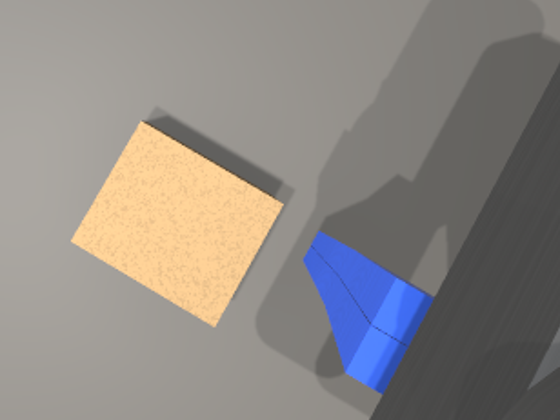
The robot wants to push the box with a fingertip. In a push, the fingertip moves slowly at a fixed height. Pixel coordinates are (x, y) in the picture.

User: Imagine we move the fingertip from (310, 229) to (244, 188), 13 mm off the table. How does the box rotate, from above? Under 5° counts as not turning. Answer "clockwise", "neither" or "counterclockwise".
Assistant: counterclockwise
